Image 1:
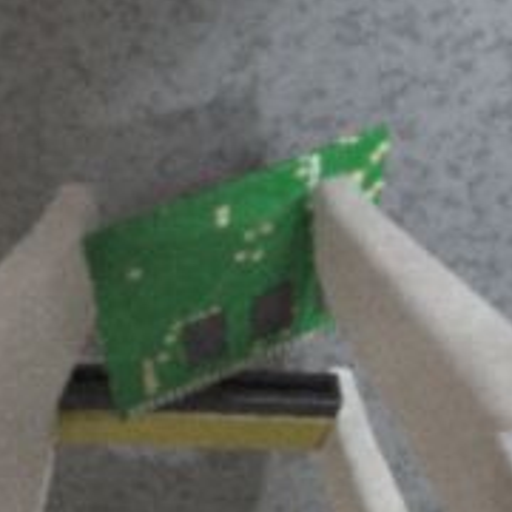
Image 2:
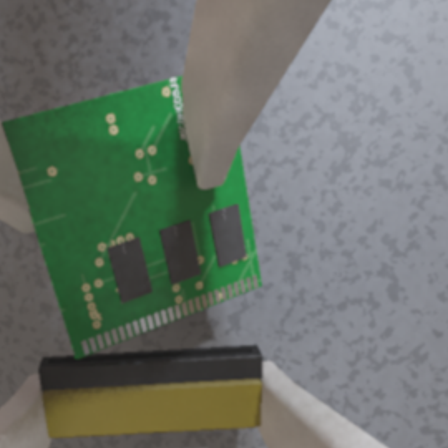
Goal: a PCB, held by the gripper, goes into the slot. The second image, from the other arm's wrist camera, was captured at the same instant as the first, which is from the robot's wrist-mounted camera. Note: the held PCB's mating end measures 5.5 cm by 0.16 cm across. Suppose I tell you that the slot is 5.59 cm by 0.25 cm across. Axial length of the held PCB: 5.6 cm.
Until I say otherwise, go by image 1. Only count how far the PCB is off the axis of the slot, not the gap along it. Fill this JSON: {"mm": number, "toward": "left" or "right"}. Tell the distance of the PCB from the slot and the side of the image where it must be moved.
{"mm": 7.2, "toward": "left"}
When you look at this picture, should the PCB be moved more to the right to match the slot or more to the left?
left
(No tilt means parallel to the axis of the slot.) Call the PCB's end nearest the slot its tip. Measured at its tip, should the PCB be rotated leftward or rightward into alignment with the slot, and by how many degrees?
Leftward, 10°
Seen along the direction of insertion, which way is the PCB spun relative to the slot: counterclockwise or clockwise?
It's spun counterclockwise.
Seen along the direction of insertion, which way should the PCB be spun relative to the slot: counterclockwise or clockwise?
It should be spun clockwise.
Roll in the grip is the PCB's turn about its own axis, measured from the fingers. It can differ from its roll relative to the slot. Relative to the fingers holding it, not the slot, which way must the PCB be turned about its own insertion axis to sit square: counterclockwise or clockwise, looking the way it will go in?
Clockwise
